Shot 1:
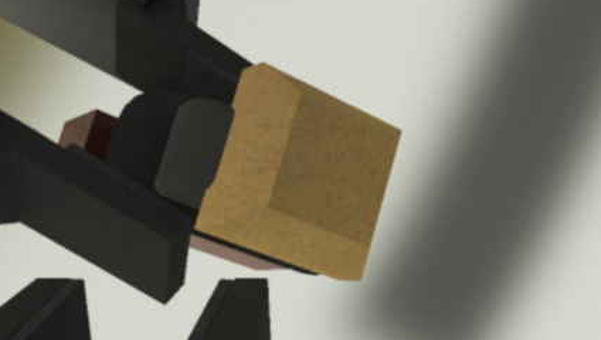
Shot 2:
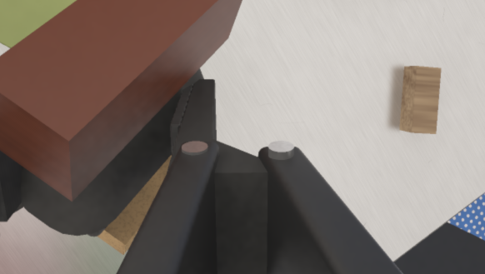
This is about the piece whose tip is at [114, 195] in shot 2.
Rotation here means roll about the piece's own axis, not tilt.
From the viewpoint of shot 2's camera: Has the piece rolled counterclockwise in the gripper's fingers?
No

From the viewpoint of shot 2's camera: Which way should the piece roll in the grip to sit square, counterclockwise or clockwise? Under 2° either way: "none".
Counterclockwise

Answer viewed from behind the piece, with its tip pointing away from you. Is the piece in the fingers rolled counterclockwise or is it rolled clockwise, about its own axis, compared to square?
Clockwise

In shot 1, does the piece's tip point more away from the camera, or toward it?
Toward

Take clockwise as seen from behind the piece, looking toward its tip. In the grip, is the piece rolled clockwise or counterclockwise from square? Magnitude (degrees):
32° clockwise
